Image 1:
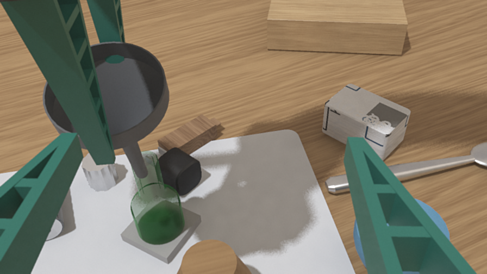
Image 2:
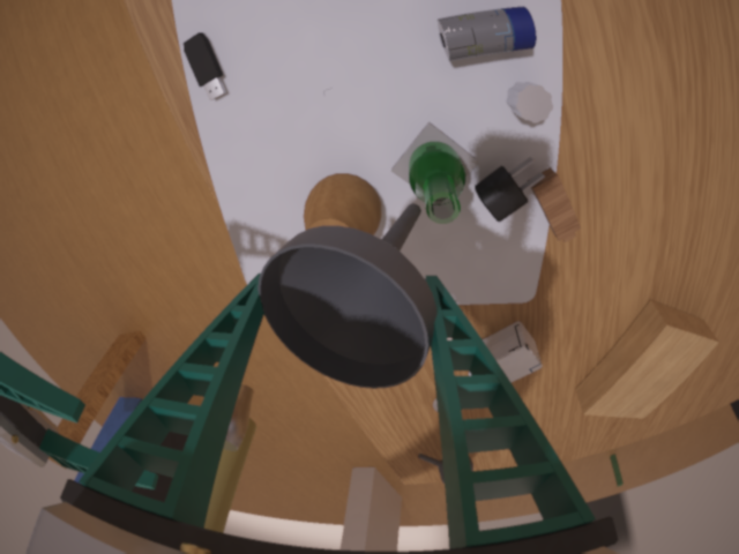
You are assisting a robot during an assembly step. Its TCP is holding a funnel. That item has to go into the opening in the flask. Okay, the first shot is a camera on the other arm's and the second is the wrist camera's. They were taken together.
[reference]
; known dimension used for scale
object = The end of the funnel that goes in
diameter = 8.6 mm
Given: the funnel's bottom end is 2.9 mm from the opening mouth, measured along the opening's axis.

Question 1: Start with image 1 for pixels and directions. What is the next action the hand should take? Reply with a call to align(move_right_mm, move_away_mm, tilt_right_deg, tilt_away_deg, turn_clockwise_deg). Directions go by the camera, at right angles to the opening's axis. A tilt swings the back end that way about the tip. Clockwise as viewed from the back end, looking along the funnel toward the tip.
align(3.0, 13.3, 4, 15, 0)
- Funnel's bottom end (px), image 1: [142, 173]
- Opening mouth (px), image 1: [143, 160]
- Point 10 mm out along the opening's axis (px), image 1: [140, 148]
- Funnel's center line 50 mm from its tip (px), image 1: [121, 125]
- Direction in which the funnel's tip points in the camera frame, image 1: [0.01, 0.53, 0.85]
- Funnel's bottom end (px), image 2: [413, 210]
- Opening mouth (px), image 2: [443, 208]
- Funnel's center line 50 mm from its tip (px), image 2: [374, 269]
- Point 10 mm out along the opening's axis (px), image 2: [445, 217]
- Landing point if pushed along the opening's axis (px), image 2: [413, 207]
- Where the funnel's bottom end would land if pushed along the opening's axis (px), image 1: [143, 176]
